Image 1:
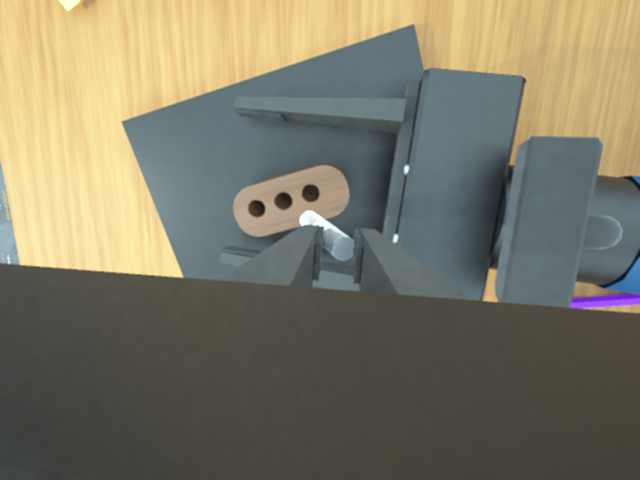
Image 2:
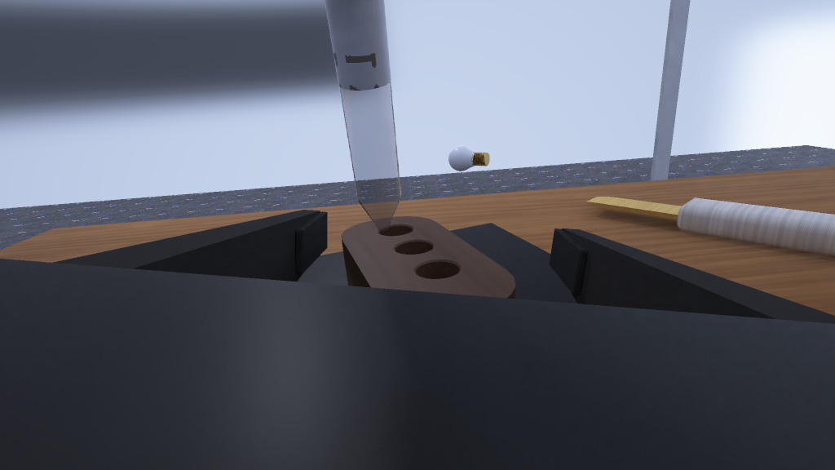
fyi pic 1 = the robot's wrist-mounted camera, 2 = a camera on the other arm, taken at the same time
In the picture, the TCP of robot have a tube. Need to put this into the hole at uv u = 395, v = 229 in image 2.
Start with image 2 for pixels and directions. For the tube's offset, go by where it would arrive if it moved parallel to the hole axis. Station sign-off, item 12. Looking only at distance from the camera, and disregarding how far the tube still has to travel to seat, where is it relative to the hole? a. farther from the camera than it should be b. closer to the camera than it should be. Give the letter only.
b
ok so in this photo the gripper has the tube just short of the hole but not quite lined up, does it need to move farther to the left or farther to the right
farther to the right
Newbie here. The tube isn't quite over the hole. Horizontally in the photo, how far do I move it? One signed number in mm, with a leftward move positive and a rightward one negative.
-3.0 mm
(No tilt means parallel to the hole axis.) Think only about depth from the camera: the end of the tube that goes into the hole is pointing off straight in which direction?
Away from the camera
